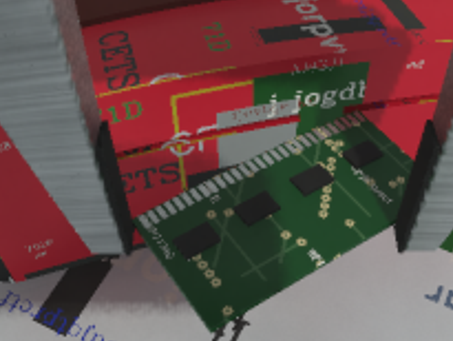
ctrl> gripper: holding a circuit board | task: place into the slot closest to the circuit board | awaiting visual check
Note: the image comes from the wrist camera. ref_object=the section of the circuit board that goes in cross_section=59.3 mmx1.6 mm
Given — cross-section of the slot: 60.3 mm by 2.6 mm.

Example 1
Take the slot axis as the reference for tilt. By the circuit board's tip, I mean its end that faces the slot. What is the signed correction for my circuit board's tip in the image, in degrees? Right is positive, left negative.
17°

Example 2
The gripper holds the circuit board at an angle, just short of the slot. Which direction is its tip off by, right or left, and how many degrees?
Left, 17 degrees

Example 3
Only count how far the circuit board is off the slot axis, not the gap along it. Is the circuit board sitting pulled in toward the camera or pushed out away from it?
Pulled in toward the camera, 2 mm.

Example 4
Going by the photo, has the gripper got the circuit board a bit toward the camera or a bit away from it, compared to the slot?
A bit toward the camera, 2 mm.

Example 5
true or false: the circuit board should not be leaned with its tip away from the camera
false

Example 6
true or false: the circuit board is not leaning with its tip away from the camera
true
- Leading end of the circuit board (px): (252, 159)
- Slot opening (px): (179, 141)
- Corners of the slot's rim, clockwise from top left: (53, 169), (301, 113), (300, 121), (55, 176)
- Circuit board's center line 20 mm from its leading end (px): (309, 220)
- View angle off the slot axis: 44°
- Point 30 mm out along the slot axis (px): (210, 239)
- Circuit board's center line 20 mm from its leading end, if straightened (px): (281, 229)
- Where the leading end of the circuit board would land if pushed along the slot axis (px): (234, 115)
